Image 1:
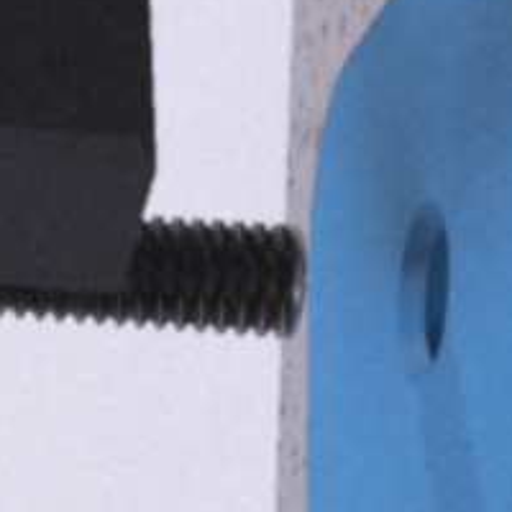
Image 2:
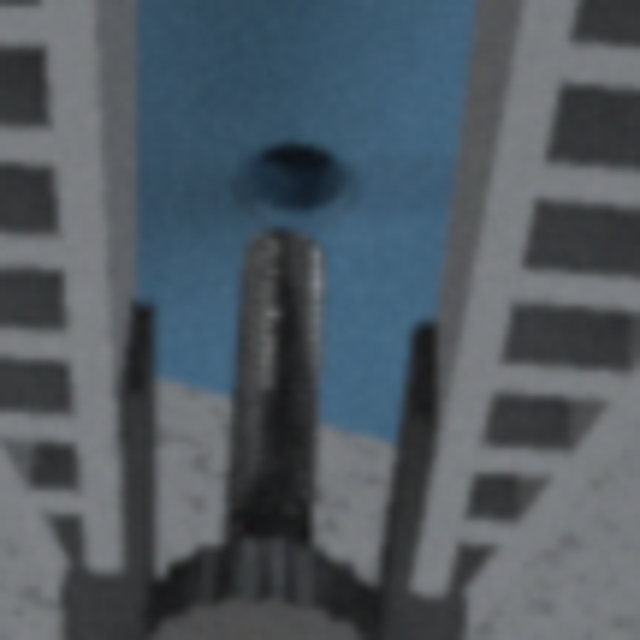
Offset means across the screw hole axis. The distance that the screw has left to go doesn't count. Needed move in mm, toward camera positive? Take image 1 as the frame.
1.2 mm

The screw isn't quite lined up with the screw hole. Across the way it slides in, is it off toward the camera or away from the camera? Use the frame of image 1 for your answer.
away
